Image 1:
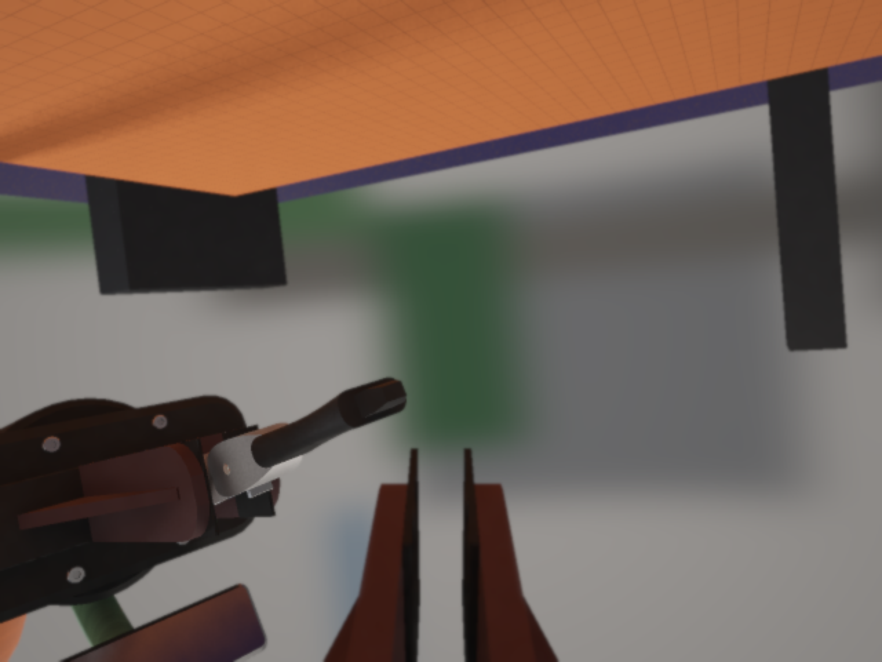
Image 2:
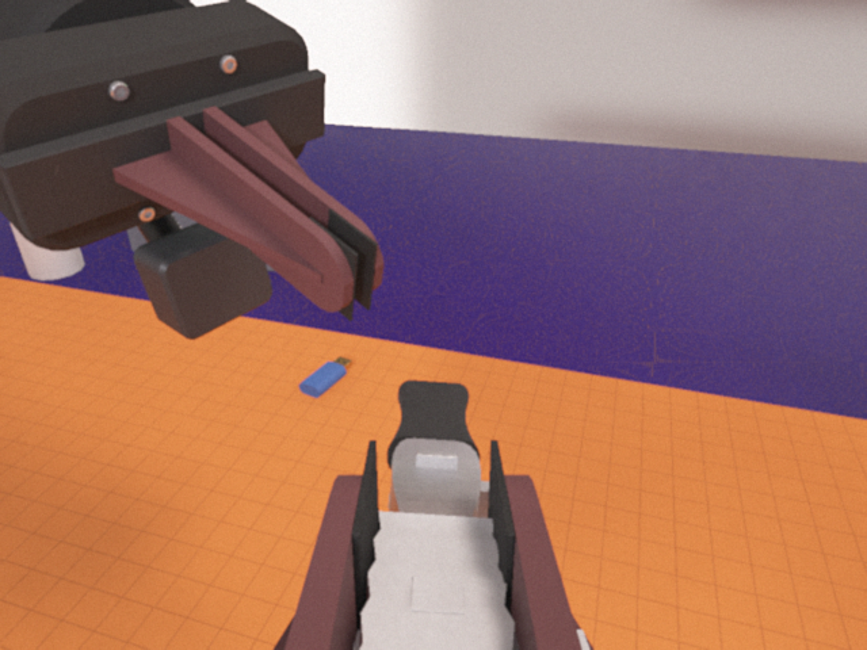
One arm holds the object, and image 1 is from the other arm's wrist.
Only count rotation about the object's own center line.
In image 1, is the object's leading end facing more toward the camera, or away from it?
Toward
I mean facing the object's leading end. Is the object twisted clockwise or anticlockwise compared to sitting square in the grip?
Anticlockwise
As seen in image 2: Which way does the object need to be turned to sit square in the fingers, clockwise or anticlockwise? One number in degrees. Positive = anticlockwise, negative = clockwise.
4
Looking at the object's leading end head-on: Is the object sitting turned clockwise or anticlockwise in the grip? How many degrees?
Anticlockwise, 4°
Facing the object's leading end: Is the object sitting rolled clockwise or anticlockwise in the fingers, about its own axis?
Anticlockwise
